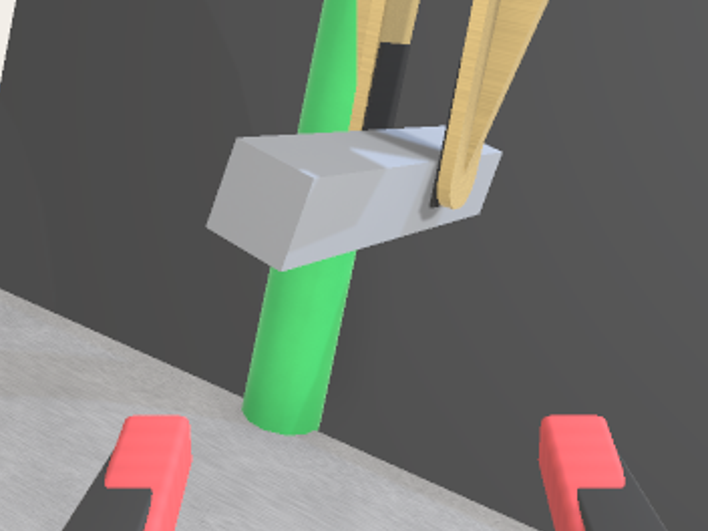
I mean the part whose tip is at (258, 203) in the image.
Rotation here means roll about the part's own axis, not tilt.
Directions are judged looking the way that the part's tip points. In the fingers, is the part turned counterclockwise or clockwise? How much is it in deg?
9° counterclockwise
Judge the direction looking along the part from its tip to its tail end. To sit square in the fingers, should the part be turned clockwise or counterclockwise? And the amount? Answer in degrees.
9° counterclockwise
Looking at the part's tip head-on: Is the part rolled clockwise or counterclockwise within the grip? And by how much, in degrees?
9° clockwise
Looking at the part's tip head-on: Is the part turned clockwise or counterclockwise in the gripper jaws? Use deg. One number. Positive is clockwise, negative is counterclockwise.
9
